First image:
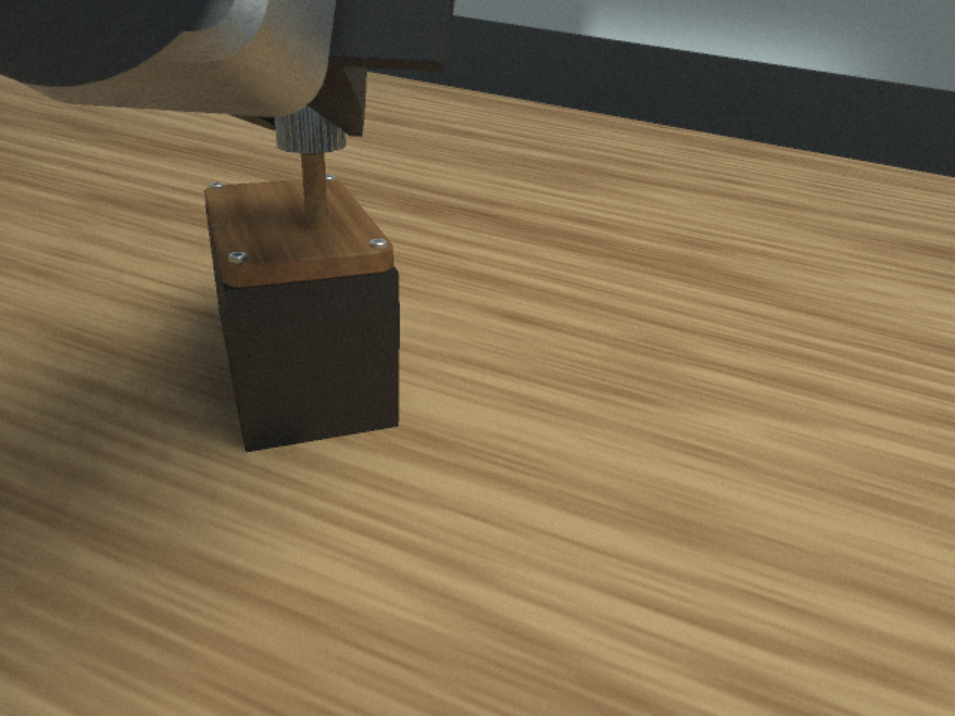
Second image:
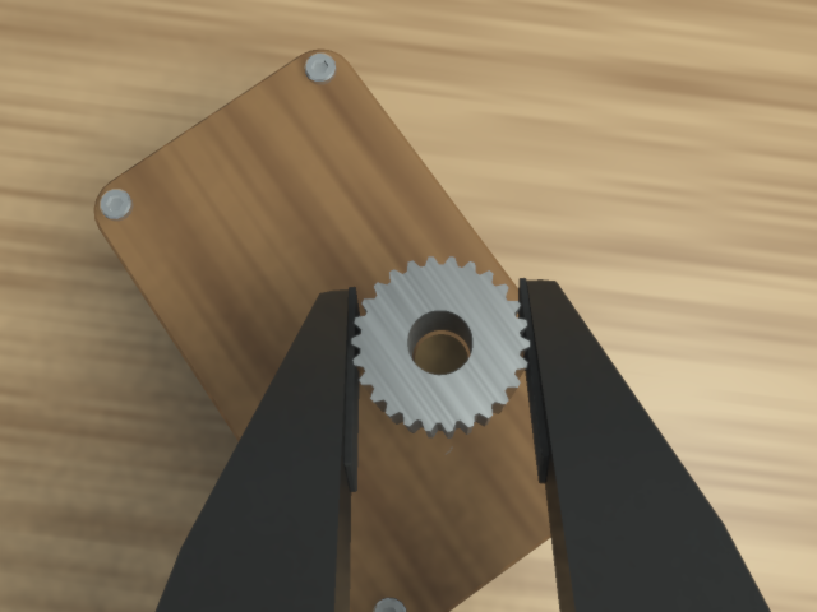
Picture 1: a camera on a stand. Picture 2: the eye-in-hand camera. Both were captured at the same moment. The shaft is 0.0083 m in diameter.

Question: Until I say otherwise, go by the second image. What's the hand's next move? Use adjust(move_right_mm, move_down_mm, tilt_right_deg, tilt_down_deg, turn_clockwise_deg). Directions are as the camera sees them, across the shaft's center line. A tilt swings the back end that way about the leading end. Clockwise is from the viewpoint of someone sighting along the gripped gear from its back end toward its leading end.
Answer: adjust(0.0, -0.1, 0, 0, 0)
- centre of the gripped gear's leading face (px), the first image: (311, 146)
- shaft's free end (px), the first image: (312, 152)
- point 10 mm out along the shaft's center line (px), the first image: (310, 123)
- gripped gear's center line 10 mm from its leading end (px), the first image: (309, 117)
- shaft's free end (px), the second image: (441, 360)
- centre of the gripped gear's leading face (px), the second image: (441, 359)
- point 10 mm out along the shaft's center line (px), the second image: (440, 350)
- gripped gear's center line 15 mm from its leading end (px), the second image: (440, 343)
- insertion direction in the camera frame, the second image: [0.04, 0.19, 0.98]
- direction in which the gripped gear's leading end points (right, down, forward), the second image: [0.04, 0.19, 0.98]
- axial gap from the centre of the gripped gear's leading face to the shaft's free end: 2.2 mm
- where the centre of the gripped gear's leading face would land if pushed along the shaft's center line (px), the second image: (441, 361)
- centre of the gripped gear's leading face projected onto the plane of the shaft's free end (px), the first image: (312, 152)
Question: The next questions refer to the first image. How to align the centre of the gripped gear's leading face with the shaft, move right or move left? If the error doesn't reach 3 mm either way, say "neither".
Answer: neither
